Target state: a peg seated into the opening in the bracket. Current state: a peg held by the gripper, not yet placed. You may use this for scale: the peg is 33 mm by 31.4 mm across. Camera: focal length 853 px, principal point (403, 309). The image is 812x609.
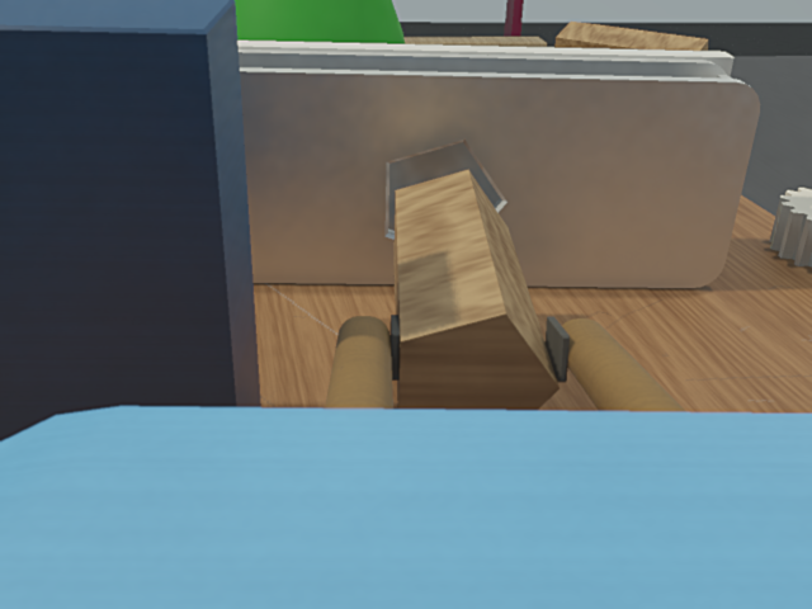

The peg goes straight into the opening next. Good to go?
Yes. It's lined up and straight, so push it straight in.

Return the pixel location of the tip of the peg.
(445, 226)

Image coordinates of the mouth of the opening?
(440, 201)

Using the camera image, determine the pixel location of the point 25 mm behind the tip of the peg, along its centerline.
(451, 265)

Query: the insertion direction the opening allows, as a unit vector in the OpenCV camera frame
[-0.03, -0.48, 0.88]

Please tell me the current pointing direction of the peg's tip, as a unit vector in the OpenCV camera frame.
[-0.02, -0.48, 0.88]

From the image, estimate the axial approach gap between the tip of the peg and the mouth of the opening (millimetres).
18

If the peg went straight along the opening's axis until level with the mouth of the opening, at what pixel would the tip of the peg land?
(441, 201)
